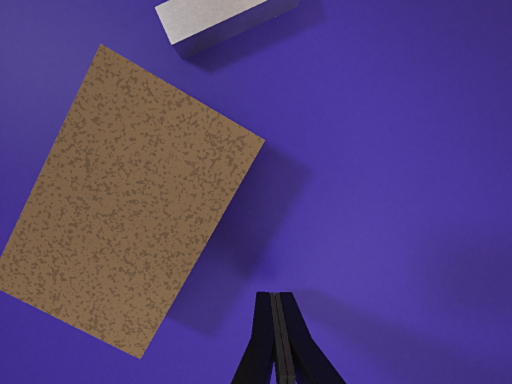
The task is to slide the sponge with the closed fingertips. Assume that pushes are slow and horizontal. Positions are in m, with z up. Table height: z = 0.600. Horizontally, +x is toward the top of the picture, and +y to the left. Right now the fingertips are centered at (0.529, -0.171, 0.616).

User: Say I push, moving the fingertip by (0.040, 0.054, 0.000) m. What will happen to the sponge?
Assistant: It slides along with almost no turn.

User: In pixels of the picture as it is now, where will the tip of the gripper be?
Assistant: (142, 210)

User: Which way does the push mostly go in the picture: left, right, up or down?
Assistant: left

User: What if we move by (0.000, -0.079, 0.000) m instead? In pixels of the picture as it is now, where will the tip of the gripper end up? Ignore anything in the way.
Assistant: (459, 301)

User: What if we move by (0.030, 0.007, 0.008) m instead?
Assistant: (258, 239)

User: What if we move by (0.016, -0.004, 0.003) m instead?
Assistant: (286, 269)
